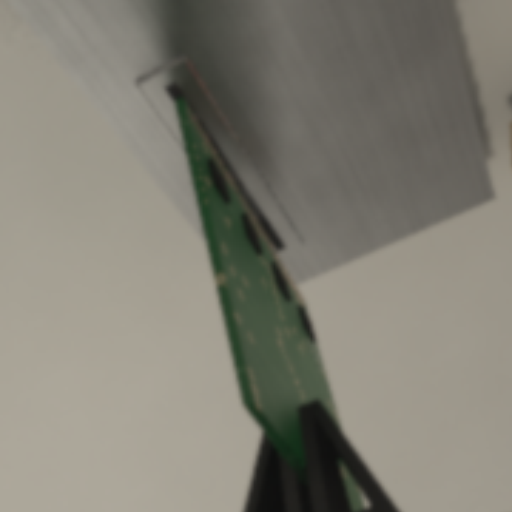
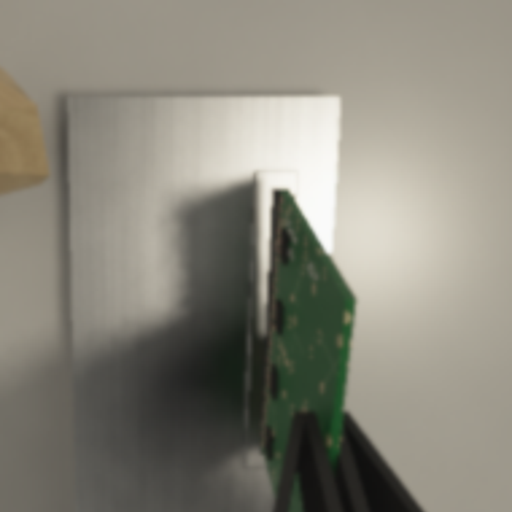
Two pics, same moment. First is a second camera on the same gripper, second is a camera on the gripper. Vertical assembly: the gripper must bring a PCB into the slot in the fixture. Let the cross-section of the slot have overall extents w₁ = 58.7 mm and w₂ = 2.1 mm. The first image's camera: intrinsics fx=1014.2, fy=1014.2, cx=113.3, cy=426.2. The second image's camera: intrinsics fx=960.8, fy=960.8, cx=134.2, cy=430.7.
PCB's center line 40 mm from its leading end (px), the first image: [292, 383]
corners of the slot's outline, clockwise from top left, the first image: [164, 88], [176, 82], [286, 247], [276, 251]
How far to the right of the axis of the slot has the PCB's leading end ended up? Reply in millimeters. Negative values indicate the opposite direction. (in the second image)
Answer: -0.2
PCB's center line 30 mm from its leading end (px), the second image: [297, 388]
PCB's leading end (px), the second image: [274, 326]
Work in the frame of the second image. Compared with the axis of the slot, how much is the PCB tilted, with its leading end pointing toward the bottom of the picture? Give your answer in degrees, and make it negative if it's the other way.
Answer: -11
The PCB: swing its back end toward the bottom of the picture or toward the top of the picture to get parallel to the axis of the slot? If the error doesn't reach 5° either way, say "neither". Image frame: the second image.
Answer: up
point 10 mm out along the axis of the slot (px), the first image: [247, 221]
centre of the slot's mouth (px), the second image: [270, 326]
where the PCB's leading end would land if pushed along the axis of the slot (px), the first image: [237, 181]
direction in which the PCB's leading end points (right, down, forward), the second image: [-0.01, -0.48, 0.88]
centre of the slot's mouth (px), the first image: [233, 178]
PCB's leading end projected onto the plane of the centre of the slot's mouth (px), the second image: [269, 319]
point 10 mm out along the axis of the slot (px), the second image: [276, 336]
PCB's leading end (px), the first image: [246, 211]
